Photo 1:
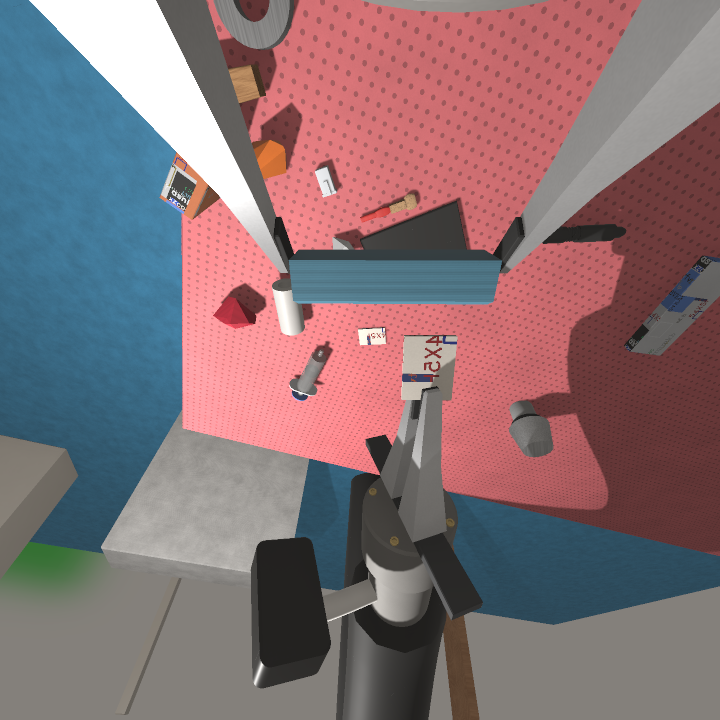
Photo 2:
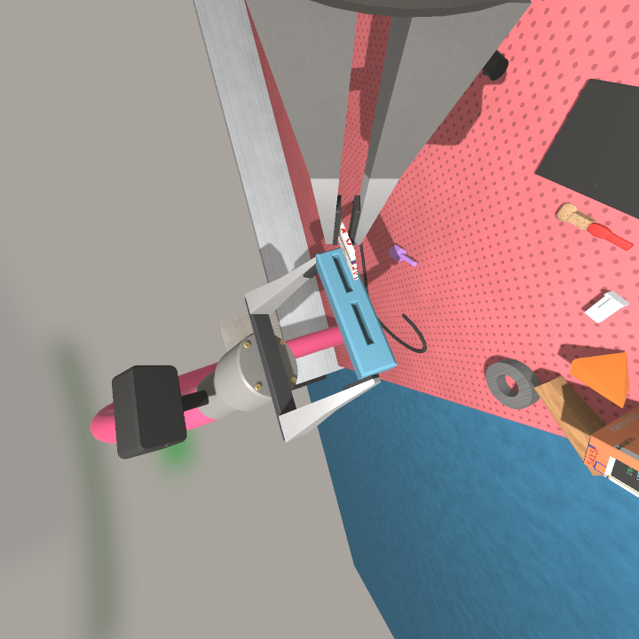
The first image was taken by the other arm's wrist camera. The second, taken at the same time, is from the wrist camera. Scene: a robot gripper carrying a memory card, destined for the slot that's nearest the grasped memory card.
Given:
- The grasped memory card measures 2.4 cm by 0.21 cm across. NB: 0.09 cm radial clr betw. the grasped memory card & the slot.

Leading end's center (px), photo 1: [430, 335]
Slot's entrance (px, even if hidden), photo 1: [442, 296]
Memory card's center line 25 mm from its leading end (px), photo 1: [427, 386]
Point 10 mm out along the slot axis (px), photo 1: [439, 318]
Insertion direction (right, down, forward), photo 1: [0.00, -0.87, -0.49]
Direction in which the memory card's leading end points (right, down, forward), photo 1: [0.00, -0.95, -0.31]
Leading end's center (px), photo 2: [348, 260]
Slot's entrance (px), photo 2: [342, 272]
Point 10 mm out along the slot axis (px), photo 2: [343, 263]
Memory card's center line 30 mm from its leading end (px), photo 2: [342, 229]
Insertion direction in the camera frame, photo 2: [0.00, 0.32, 0.95]
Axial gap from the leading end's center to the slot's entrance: 18.5 mm
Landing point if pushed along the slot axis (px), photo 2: [345, 276]
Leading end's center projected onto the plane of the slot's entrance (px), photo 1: [435, 296]
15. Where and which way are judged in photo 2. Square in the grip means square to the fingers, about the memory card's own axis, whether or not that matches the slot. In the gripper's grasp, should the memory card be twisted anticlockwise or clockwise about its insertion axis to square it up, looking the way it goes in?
Clockwise
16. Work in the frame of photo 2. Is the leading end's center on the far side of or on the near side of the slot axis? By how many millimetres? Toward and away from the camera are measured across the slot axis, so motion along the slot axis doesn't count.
Near side, 2.3 mm
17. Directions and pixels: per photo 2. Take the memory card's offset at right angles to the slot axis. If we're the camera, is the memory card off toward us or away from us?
toward us
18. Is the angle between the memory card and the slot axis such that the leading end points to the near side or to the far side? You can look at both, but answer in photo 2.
Far side
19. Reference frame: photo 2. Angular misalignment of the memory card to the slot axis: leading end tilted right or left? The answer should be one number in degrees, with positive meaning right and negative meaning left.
+10
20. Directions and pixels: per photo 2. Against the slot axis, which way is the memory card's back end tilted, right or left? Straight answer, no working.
Left
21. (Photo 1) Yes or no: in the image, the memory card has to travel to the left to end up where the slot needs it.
No
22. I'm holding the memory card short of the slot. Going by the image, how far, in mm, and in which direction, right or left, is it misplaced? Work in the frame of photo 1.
3.1 mm, left
